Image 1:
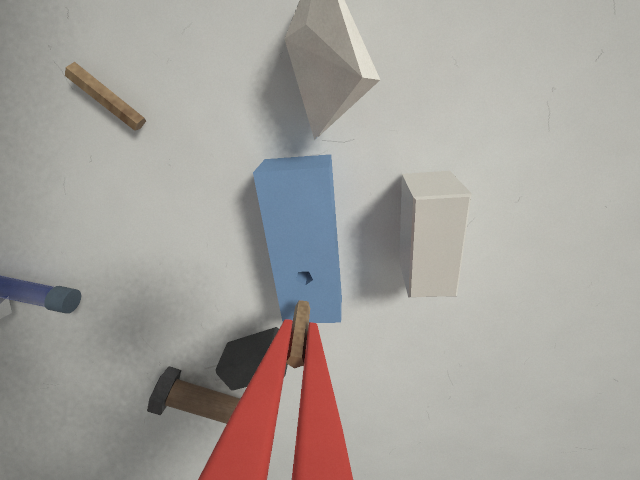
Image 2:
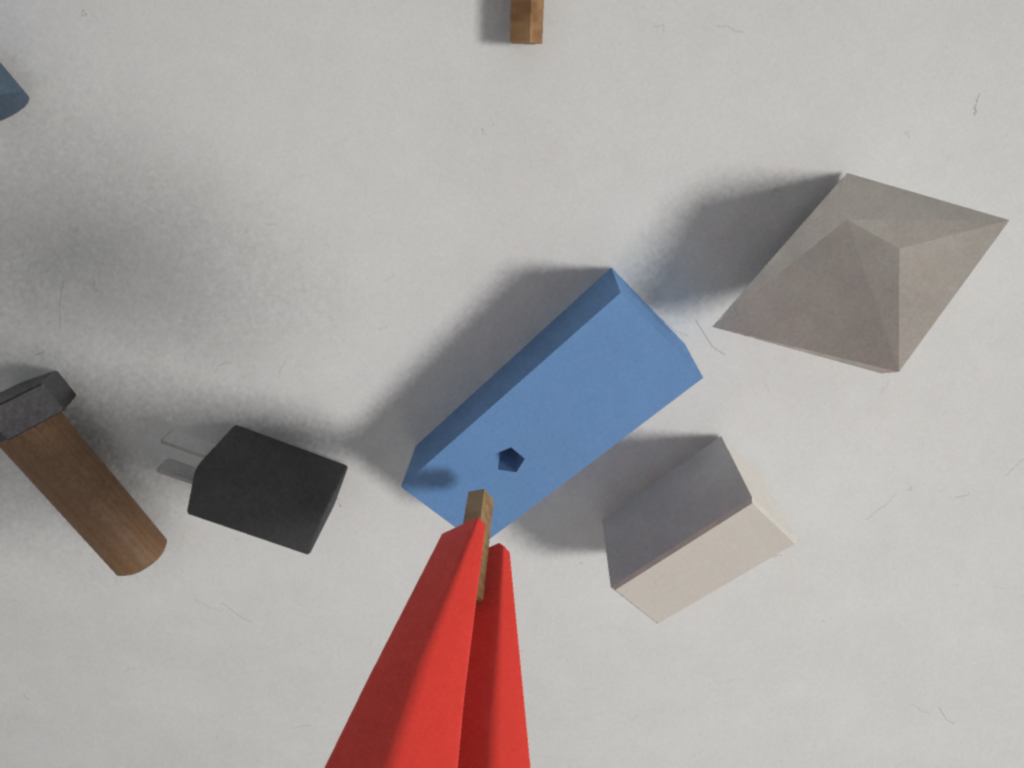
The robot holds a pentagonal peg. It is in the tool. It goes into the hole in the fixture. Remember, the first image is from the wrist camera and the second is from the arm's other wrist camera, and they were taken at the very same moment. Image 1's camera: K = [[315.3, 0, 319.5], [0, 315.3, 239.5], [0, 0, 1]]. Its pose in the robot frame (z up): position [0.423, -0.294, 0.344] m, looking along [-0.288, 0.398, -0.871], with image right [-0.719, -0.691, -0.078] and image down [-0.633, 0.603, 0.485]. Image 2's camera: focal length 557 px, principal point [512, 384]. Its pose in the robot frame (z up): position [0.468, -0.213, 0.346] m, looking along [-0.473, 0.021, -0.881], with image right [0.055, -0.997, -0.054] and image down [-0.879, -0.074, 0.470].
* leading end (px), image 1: [303, 305]
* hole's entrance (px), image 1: [304, 277]
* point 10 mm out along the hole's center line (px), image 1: [301, 289]
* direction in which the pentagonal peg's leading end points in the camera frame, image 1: [0.05, -0.50, 0.86]
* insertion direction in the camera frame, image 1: [0.08, -0.49, 0.87]
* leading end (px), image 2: [479, 498]
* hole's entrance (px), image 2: [508, 460]
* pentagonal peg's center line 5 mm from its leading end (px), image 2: [478, 510]
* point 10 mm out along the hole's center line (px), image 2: [506, 481]
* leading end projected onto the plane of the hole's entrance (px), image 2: [482, 478]
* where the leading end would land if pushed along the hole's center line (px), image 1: [305, 294]

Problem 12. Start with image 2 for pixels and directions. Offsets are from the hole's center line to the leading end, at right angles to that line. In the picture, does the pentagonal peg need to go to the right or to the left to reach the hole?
It needs to go to the right.

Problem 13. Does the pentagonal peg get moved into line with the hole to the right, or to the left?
right

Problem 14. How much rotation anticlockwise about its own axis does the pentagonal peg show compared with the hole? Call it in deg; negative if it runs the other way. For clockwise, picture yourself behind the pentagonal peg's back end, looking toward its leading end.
-13

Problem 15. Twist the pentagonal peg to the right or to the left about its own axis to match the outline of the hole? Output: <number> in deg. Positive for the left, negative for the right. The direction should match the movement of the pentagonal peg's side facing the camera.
13

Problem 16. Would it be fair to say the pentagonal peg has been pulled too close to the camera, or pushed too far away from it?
pushed

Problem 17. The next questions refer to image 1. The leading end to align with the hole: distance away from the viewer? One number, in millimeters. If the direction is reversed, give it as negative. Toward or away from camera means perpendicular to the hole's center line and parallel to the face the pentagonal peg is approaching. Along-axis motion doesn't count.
-10.5

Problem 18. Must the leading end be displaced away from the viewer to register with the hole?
no
